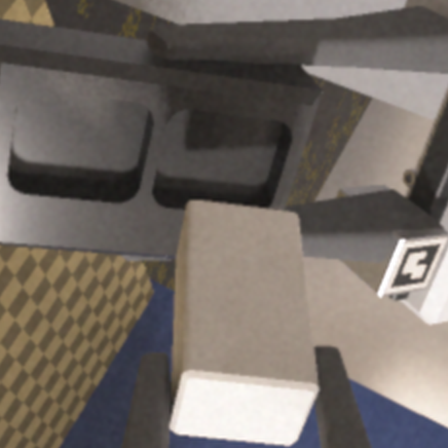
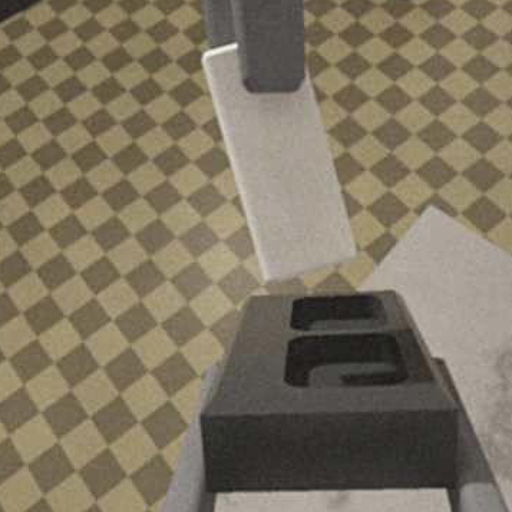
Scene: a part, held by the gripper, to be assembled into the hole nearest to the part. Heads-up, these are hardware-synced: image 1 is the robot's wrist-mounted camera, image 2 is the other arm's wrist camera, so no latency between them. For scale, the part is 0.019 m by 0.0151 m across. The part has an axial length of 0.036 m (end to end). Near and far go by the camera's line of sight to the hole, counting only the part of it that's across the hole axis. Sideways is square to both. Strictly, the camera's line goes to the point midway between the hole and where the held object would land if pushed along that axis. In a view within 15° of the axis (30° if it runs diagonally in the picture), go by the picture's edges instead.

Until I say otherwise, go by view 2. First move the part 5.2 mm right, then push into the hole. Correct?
No. Tilt the part's rear end 13° right and 10° closer to the camera, pivoting on its leading end. Roll it 5° clockwise, as seen from its rear end. Then make that move, and guide it straight in.

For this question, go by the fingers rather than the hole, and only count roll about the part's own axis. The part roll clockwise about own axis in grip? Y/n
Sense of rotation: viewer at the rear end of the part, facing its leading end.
yes
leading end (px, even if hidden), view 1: [235, 235]
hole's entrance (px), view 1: [222, 165]
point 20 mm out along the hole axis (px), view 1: [249, 221]
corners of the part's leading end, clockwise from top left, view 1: [191, 200], [294, 212], [276, 268], [180, 256]
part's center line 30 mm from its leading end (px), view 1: [240, 375]
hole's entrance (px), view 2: [343, 357]
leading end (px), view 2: [309, 269]
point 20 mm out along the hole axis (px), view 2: [339, 246]
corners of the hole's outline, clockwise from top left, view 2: [288, 335], [393, 332], [412, 384], [282, 388]
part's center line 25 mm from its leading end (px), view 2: [269, 125]
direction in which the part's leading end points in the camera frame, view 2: [0.27, 0.96, 0.08]
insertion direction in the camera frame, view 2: [0.06, 0.96, 0.26]
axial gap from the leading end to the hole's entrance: 16.2 mm
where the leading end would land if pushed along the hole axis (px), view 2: [313, 358]
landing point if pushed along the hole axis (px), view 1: [214, 189]

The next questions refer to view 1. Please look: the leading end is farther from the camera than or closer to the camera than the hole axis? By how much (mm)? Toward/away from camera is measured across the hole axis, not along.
farther, 4.1 mm

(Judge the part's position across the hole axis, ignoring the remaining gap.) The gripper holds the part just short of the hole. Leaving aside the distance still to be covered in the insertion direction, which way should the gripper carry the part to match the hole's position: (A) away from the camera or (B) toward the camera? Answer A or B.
B
